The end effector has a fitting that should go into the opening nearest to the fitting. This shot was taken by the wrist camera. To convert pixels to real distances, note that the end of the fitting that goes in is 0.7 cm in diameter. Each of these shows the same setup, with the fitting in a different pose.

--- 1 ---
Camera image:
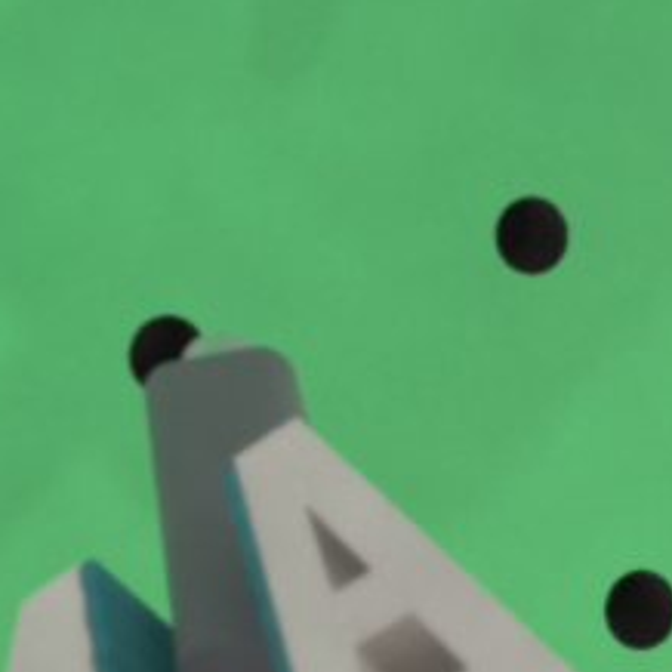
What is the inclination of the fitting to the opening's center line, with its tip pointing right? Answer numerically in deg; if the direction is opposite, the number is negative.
16.4
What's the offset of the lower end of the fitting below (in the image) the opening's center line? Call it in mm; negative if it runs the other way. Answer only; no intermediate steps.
-3
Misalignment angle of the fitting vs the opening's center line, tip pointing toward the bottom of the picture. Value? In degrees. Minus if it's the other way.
-11.0

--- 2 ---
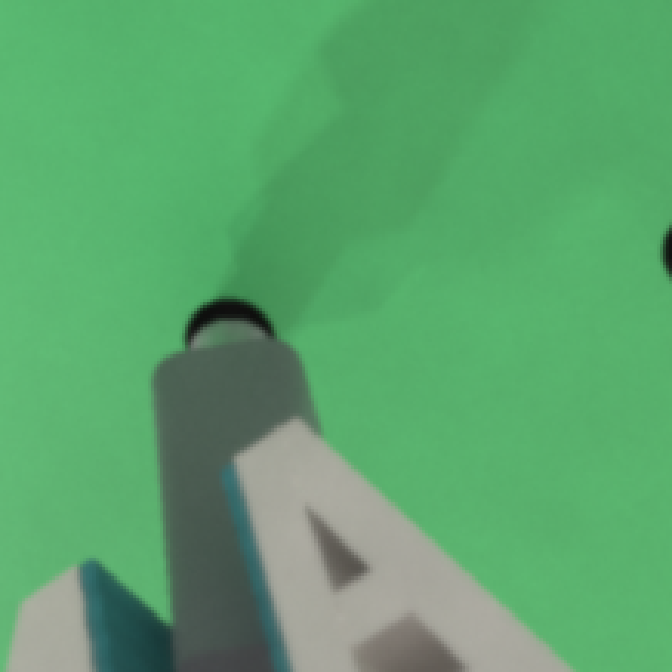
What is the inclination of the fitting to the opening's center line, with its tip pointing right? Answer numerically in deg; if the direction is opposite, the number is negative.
0.0
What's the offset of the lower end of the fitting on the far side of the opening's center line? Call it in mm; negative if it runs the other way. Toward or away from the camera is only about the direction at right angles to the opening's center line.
0
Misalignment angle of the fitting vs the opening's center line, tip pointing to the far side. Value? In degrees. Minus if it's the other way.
0.0

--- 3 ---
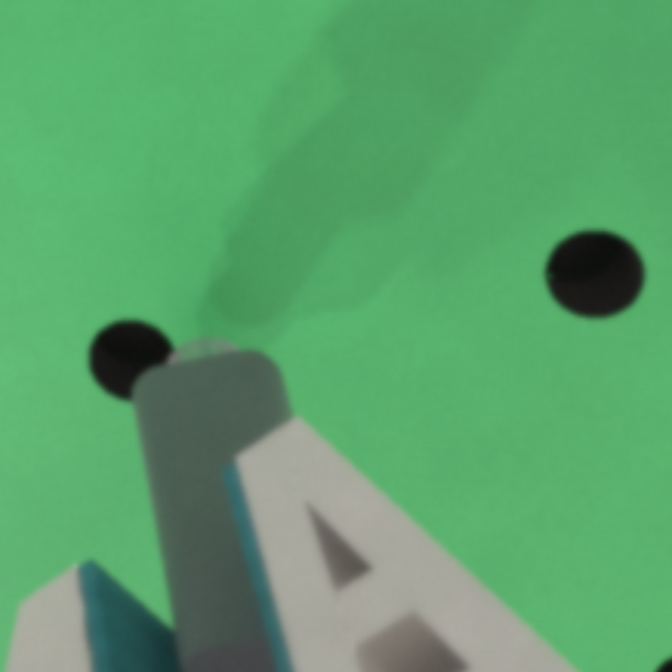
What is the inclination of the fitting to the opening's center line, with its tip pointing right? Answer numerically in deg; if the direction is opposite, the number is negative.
-2.7
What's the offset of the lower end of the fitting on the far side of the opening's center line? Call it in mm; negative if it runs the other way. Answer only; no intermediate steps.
-1
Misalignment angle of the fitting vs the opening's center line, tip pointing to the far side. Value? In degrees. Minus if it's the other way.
2.2
